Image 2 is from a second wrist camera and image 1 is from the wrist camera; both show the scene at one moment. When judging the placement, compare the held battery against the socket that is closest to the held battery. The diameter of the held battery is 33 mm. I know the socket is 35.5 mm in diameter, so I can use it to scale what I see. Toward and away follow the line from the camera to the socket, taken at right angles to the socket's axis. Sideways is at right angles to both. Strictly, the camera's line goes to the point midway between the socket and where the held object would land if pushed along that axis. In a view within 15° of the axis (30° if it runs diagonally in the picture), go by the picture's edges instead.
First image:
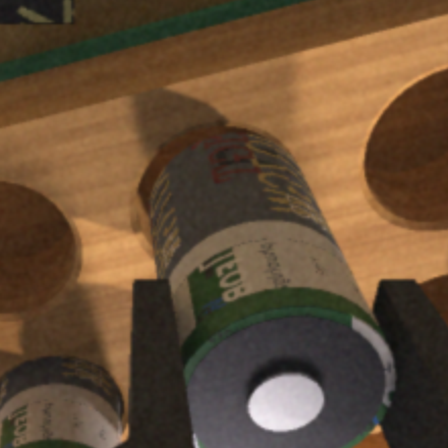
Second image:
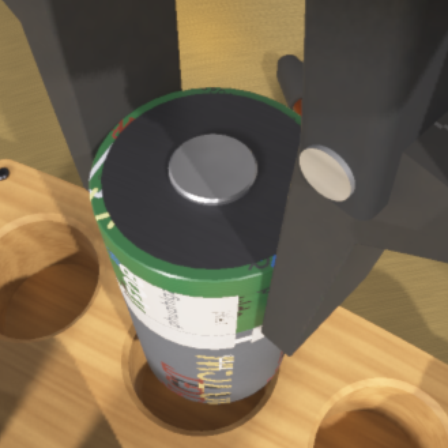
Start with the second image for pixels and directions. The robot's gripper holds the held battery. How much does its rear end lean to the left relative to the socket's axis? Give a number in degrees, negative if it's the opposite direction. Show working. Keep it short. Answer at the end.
Tip at [214, 333]
50 mm back along its center line: [213, 214]
If it were straight, that would be at [213, 214]
The difference has a component of 0.0 px to the right
At about 6.78 px/mm, that's 0.0 / 6.78 = 0.0 mm
Its rear end leans asin(0.0 / 50) = 0° that way
Answer: 0
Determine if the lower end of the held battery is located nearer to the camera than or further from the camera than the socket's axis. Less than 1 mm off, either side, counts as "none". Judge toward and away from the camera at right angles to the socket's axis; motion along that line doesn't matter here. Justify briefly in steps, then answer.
The second image: tip at [214, 333], socket at [200, 357]
The first image: tip at [227, 207], socket at [215, 205]
Let g be the gap along the axis, d the offset away from the second image's camera, and s the offset to the right in the second image
s ≈ 3.6 mm
In the second image it looks 5.2 mm out along the axis: 0.32 g + 0.95 d - 0.04 s = 5.2
In the first image it looks 1.2 mm out along the axis: 0.48 g - 0.79 d - 0.39 s = 1.2
Solving: g = 9.4 mm, d = 2.4 mm
Answer: Further
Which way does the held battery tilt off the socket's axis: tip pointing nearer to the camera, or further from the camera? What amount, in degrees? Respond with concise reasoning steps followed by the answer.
Tip at [214, 333]
50 mm back along its center line: [213, 214]
If it were straight, that would be at [213, 214]
The difference has a component of 0.0 px nearer to the camera
At about 5.58 px/mm, that's 0.0 / 5.58 = 0.0 mm
Its rear end leans asin(0.0 / 50) = 0° that way
Answer: 0°
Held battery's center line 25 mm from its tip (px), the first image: [246, 270]
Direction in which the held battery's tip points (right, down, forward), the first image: [0.00, -0.61, 0.79]
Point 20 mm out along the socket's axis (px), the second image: [197, 327]
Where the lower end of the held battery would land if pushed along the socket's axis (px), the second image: [214, 347]
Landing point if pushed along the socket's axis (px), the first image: [221, 187]
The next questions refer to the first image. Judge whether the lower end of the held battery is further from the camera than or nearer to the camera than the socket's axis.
Nearer
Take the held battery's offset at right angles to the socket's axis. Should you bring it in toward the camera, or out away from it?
Out away from it
